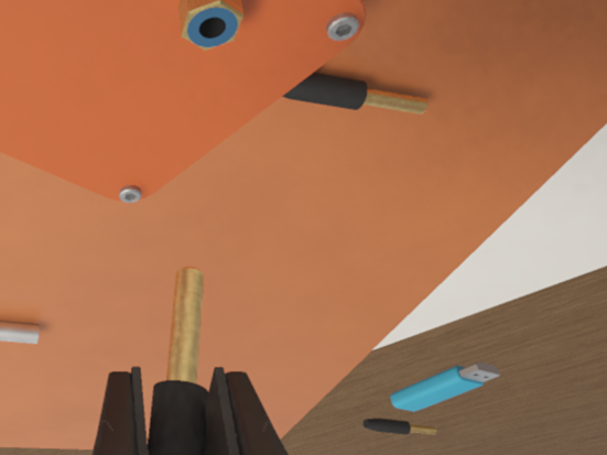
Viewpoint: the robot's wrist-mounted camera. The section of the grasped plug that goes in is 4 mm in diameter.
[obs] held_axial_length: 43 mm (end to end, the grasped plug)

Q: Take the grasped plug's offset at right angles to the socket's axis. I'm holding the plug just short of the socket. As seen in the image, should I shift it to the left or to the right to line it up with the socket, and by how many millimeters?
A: To the right, 8.0 mm
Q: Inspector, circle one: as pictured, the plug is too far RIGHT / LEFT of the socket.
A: Left
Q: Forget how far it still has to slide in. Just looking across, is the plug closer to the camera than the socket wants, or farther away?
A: farther away
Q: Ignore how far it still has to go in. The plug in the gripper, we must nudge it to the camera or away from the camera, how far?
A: To the camera, 4.4 mm.
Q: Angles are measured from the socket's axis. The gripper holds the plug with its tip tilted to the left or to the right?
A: The tip is tilted to the right.
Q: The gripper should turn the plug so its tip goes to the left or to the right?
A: So the tip goes to the left.
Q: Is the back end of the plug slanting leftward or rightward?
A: It slants leftward.
